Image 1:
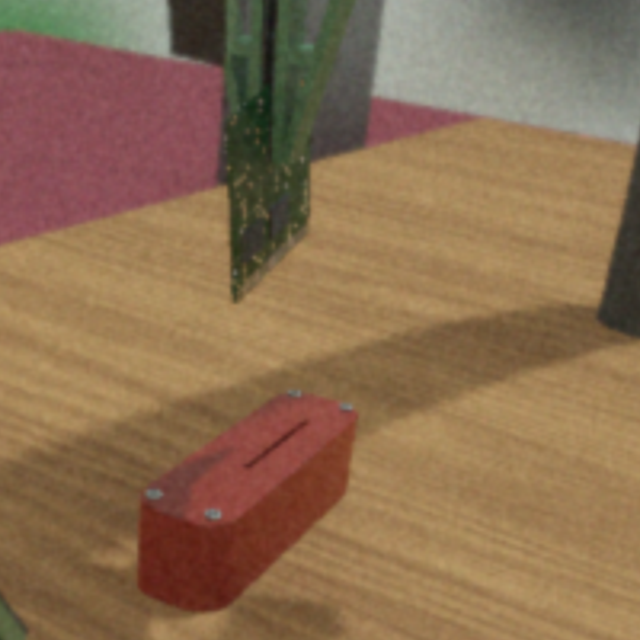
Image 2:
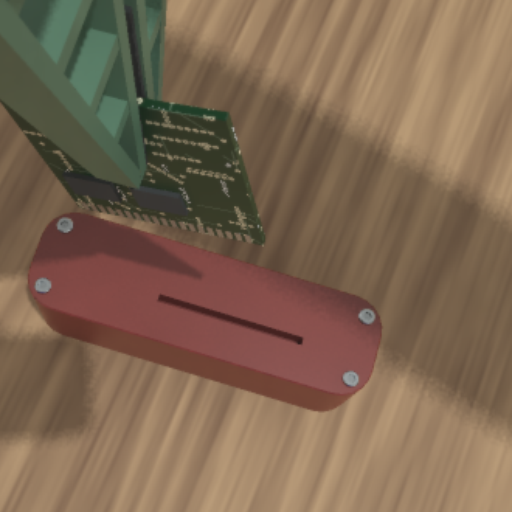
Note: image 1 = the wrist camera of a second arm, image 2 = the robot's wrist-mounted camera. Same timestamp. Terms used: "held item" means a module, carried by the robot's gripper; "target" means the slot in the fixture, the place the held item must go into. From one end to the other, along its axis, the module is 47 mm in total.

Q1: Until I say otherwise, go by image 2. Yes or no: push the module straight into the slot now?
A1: No. Swing the module's tail end 14° right, pivoting on its leading end. Move the module 18 mm right and 1 mm closer to the camera. Then slide it straight in.
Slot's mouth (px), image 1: (278, 443)
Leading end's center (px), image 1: (271, 266)
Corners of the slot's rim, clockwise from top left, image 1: (242, 467), (304, 419), (310, 421), (249, 469)
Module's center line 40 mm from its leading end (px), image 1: (271, 115)
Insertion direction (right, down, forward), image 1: [-0.07, 0.84, 0.53]
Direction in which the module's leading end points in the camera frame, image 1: [0.03, 0.70, 0.71]
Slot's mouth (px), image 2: (230, 319)
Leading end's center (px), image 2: (170, 223)
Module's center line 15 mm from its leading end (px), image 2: (152, 190)
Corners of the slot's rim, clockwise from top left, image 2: (159, 293), (303, 337), (301, 345), (157, 301)
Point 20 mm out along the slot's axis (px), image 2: (237, 298)
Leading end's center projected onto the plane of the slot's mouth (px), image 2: (167, 303)
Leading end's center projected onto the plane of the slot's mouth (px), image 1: (252, 465)
